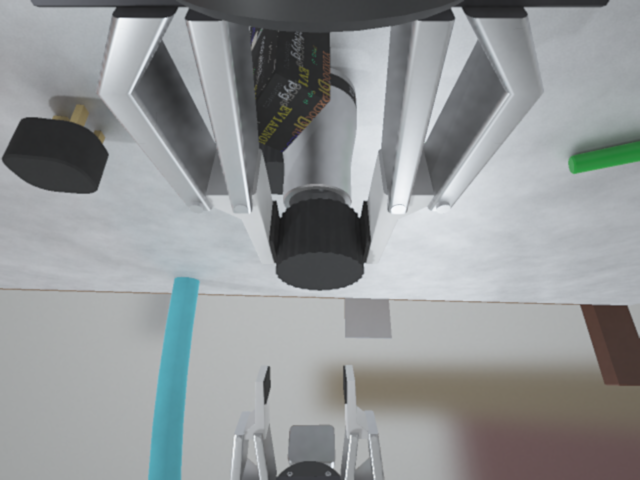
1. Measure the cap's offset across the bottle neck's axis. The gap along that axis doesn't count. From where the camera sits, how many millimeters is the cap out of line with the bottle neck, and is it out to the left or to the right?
1.4 mm, to the right
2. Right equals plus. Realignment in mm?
-1.4 mm
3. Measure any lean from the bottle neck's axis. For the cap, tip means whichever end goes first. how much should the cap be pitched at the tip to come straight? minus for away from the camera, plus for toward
+9°
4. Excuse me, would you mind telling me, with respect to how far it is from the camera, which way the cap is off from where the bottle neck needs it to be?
Too far from the camera
